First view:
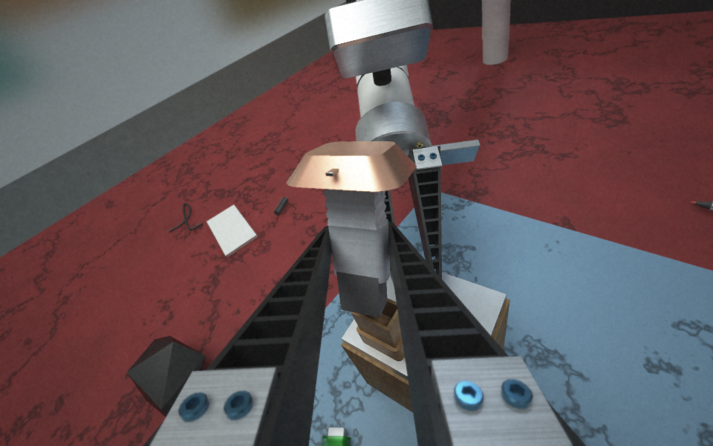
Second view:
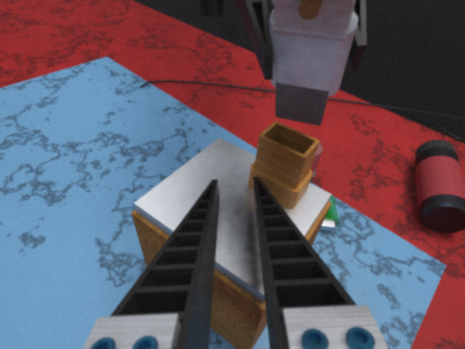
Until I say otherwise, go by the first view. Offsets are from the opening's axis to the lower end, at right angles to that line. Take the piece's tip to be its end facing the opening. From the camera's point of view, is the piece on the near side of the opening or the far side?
The near side.
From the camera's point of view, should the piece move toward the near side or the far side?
Toward the far side.
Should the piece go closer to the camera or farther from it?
Farther
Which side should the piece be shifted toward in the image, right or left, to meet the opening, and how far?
Right, 5 mm
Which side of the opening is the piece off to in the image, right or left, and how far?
Left, 5 mm
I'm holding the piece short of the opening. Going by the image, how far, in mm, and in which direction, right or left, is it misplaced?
5 mm, left
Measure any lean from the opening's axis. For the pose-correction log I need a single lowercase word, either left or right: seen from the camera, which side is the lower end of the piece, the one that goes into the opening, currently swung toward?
left
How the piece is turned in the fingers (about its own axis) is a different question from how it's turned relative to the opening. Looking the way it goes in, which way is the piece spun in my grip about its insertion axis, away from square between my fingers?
Clockwise
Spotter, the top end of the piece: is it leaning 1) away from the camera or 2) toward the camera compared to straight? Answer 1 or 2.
1
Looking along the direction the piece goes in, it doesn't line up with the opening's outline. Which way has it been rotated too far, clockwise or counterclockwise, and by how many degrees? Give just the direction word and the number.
counterclockwise 16.1
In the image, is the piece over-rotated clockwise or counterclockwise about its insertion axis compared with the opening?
counterclockwise
